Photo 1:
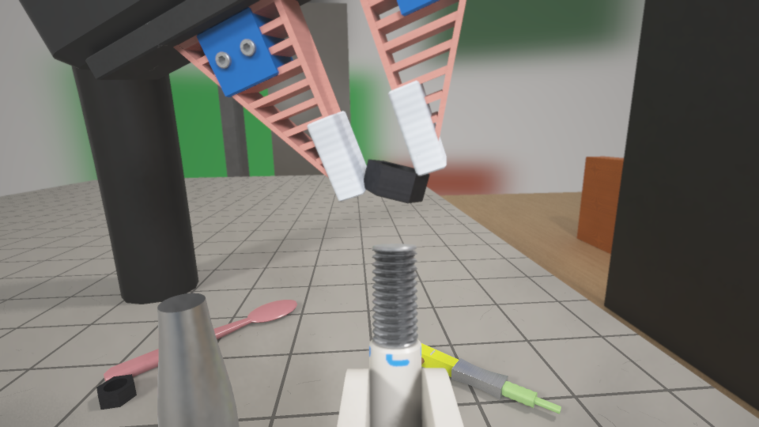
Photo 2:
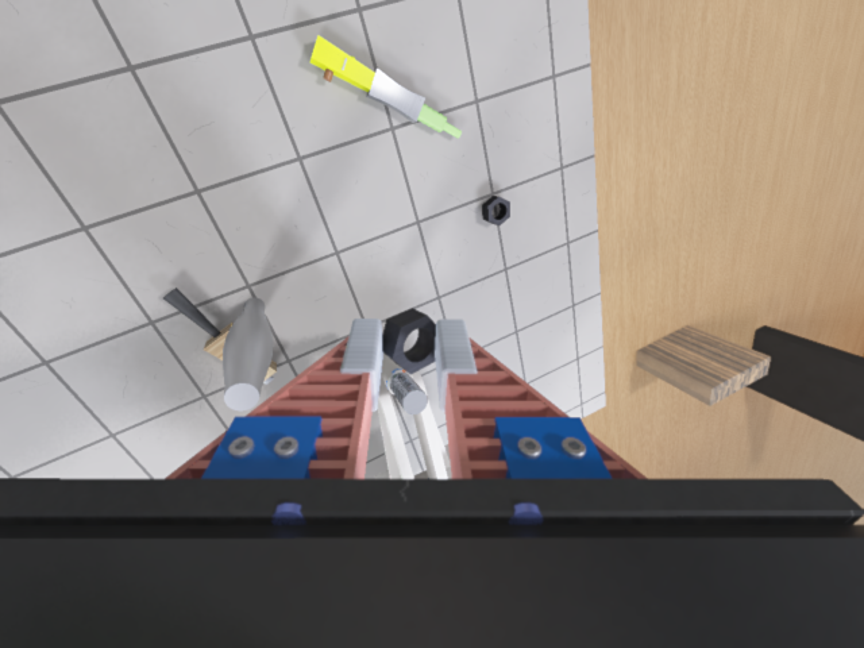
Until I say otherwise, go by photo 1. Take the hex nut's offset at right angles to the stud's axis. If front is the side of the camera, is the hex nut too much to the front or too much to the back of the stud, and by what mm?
Too much to the back, 28.5 mm.
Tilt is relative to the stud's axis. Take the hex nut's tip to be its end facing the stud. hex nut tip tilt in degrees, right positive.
-15
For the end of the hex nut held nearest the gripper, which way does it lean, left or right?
right
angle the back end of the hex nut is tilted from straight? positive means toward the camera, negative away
+13°
